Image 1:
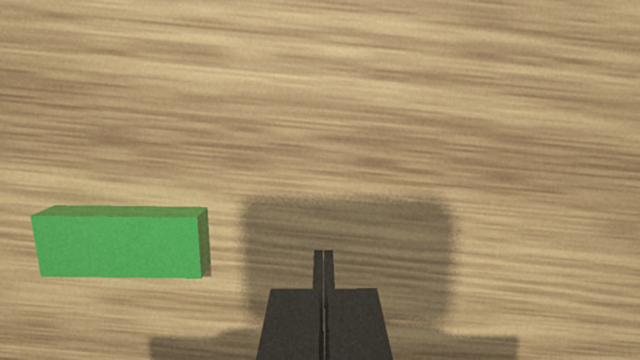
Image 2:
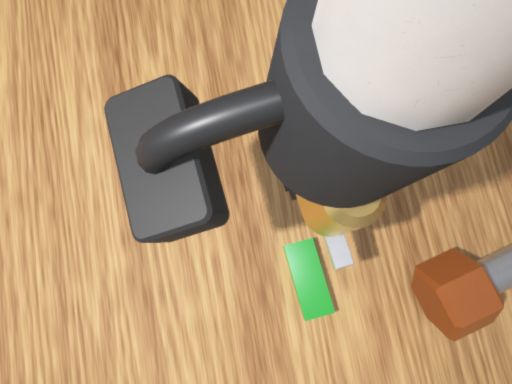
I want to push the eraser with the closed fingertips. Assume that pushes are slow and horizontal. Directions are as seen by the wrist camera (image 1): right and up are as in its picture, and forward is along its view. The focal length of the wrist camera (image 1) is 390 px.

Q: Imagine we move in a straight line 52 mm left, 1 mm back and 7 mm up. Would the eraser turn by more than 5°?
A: No.
